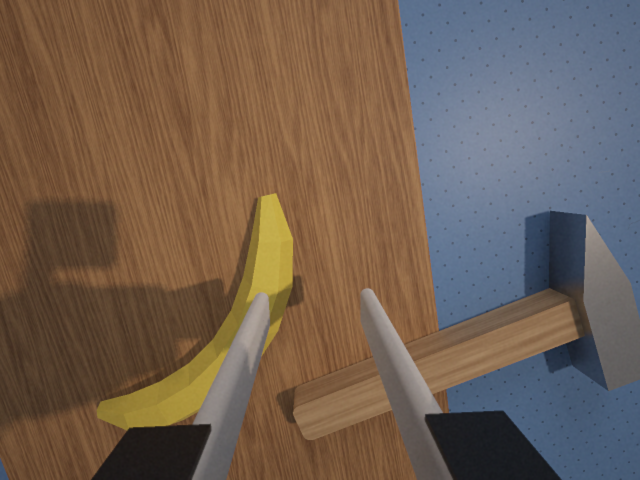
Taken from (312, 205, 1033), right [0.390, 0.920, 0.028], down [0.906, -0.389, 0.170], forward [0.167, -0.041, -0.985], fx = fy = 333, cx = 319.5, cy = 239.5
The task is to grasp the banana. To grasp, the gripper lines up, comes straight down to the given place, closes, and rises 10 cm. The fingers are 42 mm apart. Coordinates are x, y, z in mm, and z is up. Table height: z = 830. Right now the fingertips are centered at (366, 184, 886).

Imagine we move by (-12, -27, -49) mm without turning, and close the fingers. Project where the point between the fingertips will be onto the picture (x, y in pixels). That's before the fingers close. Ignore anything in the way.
(266, 278)

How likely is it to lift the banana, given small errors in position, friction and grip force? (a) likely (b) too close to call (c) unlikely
a

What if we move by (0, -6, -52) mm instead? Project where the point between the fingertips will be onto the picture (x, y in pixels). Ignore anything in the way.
(304, 281)

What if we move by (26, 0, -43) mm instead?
(330, 319)

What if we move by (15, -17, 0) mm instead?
(293, 349)
